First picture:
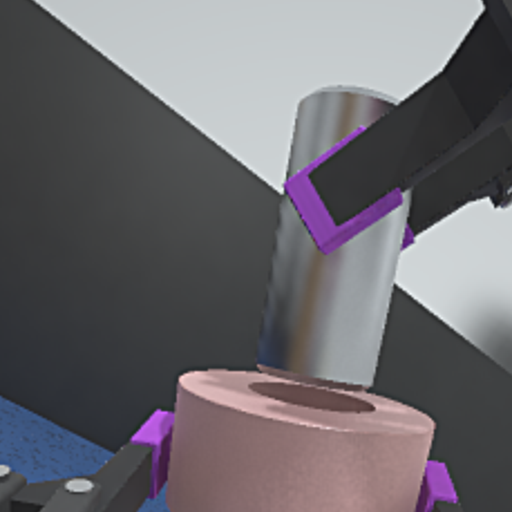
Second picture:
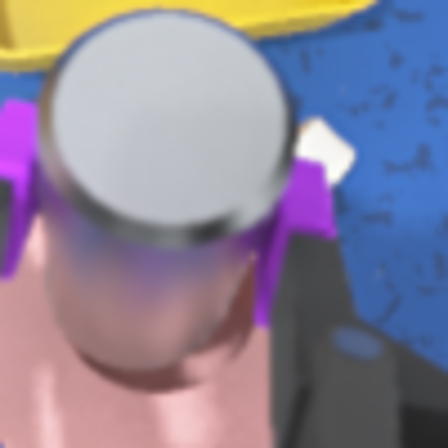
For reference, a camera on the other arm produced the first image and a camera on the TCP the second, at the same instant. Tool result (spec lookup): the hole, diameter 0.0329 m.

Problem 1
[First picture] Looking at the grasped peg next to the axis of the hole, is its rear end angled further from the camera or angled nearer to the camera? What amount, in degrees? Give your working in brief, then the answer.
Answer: Tip at (312, 381)
50 mm back along its center line: (352, 166)
If it were straight, that would be at (351, 161)
The difference has a component of 3.7 px further from the camera
At about 1.08 px/mm, that's 3.7 / 1.08 = 3.4 mm
Its rear end leans asin(3.4 / 50) = 4° that way, so its tip points nearer to the camera
Answer: further, 4°
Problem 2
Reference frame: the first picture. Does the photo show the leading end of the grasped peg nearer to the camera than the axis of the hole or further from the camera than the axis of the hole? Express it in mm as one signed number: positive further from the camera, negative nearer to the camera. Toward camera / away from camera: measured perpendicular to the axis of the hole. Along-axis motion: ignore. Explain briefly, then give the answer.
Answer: The first picture: tip at (312, 381), hole at (312, 396)
The second picture: tip at (138, 280), hole at (159, 291)
Let g be the gap along the axis, d the offset away from the first picture's camera, and s the offset to the right in the first picture
s ≈ -0.7 mm
In the first picture it looks 3.6 mm out along the axis: 0.99 g + 0.16 d = 3.6
In the second picture it looks -3.3 mm across the axis (right is positive): 1.0 d + 0.08 s = -3.3
Solving: g = 4.2 mm, d = -3.2 mm
Answer: -3.2
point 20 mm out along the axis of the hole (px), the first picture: (326, 316)
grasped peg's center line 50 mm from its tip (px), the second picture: (162, 155)
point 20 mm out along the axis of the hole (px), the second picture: (160, 251)
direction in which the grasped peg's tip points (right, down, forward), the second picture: [-0.13, 0.41, 0.90]
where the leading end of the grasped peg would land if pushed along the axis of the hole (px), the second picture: (138, 288)
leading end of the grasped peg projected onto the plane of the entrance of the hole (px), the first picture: (309, 397)
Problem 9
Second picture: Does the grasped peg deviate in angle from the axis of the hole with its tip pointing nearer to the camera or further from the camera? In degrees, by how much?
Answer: 0°
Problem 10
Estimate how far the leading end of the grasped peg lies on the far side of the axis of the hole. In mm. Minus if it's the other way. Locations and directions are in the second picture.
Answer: 0.6
